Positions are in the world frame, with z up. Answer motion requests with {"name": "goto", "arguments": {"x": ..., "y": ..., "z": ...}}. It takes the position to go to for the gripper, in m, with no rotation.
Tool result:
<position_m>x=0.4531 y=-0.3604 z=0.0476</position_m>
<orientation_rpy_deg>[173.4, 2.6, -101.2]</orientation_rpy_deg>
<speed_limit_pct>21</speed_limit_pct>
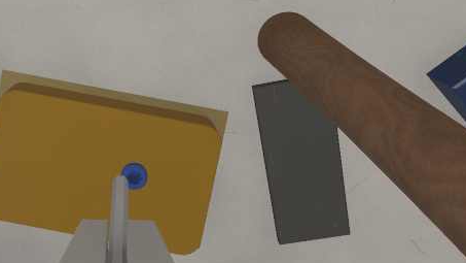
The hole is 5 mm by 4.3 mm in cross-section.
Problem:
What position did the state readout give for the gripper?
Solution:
x=0.4531 y=-0.3604 z=0.0476
